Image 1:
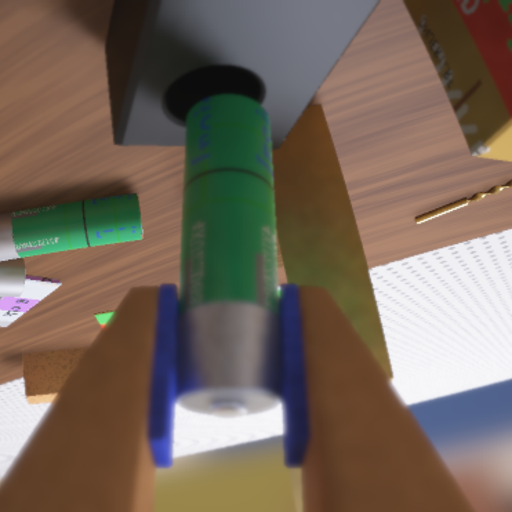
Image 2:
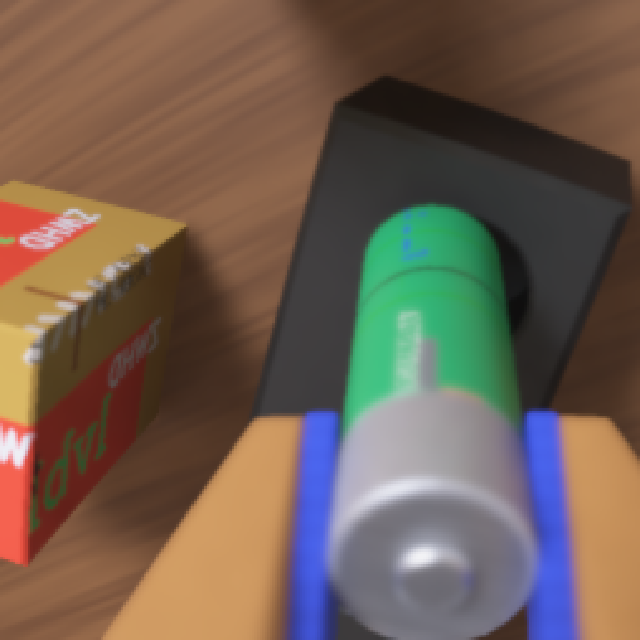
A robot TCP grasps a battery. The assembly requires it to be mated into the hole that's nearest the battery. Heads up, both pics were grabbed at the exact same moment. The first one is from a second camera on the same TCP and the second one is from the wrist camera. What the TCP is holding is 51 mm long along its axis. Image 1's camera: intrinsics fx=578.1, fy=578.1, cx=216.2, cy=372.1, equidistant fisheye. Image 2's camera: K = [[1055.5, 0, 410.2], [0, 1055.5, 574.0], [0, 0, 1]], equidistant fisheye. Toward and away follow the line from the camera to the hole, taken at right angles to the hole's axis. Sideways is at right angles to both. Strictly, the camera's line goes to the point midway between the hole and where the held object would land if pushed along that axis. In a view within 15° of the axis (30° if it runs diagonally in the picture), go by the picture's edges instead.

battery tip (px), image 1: (228, 121)
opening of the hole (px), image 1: (214, 99)
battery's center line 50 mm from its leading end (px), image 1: (228, 404)
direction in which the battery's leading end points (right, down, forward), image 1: [0.01, -0.95, 0.31]
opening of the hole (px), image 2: (453, 290)
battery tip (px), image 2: (432, 266)
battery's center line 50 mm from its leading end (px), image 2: (432, 571)
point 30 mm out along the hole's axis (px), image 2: (401, 401)
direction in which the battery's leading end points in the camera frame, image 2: [0.02, -0.65, 0.76]
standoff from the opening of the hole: 2.7 mm
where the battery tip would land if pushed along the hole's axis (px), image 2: (436, 259)
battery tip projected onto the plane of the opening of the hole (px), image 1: (225, 109)
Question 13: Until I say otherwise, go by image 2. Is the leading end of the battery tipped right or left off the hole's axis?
left
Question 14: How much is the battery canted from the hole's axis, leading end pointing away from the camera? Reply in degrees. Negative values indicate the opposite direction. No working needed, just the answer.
-2
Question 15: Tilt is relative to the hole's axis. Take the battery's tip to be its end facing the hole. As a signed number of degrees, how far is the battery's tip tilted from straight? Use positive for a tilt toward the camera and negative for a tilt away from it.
+2°
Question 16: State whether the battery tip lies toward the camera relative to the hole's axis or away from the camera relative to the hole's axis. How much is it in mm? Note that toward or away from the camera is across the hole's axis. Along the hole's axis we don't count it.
toward, 2.3 mm
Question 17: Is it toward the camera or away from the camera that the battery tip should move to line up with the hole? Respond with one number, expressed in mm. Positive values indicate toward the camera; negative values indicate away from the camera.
-2.3
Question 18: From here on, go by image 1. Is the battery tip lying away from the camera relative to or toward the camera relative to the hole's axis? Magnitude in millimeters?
away, 3.7 mm
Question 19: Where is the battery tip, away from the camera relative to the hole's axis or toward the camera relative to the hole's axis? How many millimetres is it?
away, 3.7 mm
